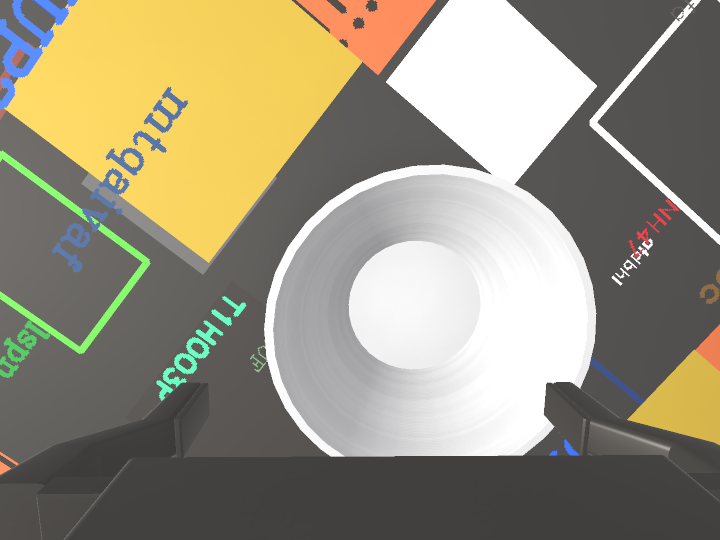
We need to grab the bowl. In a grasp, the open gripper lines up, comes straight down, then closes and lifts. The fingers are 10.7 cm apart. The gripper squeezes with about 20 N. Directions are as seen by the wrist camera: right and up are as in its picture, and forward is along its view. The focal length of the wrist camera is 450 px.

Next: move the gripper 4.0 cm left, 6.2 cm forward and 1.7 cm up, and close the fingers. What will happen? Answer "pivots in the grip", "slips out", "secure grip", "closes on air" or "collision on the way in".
pivots in the grip

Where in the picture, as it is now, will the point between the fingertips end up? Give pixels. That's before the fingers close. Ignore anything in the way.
(285, 321)

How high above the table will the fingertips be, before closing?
2.3 cm

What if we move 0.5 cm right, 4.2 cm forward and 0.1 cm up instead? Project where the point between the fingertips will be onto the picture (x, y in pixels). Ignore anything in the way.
(387, 366)

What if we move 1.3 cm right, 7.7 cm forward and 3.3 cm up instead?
(398, 286)

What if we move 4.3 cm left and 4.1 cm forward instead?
(270, 369)

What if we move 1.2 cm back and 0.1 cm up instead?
(380, 406)

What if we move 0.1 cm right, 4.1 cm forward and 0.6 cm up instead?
(377, 356)

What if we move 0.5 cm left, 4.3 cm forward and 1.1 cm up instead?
(363, 341)

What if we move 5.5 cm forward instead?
(373, 362)
